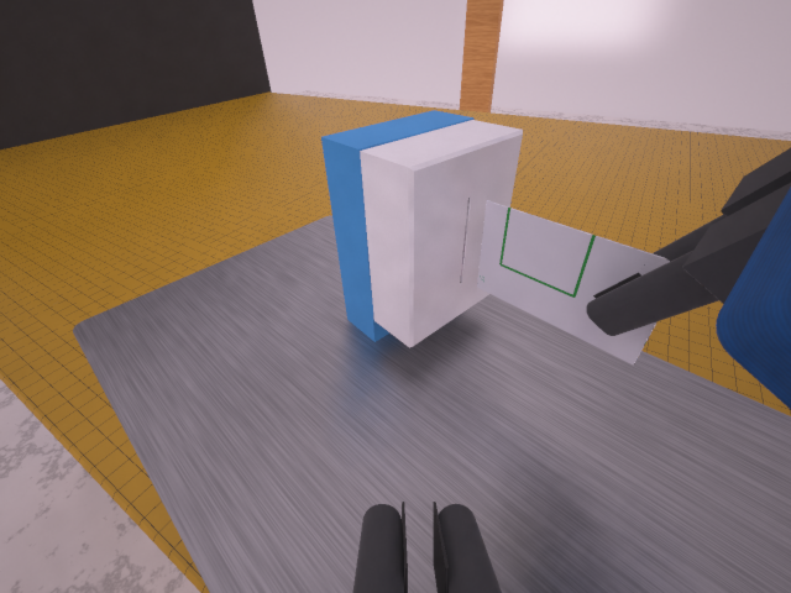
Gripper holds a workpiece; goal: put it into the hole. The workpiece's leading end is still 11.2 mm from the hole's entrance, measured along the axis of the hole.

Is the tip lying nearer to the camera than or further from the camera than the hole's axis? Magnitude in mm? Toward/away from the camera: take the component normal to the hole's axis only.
1.6 mm nearer
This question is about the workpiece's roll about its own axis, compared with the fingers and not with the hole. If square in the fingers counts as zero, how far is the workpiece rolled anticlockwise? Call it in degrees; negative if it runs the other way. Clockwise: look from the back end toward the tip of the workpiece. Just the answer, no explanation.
-11.9
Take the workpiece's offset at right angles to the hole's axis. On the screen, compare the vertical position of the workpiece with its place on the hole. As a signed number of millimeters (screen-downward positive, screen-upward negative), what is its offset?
-2.2 mm
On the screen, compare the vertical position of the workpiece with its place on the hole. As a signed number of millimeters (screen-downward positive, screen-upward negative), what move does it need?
+2.2 mm
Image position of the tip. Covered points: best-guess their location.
(481, 247)
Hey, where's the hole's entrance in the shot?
(465, 244)
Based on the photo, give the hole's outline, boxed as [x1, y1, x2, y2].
[460, 199, 470, 282]
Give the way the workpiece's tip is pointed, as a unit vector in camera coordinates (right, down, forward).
[-0.69, -0.43, 0.58]
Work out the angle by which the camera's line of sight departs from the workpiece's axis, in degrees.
62.7
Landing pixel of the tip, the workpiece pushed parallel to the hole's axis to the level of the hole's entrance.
(465, 240)
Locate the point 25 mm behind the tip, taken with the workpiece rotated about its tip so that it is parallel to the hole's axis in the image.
(521, 265)
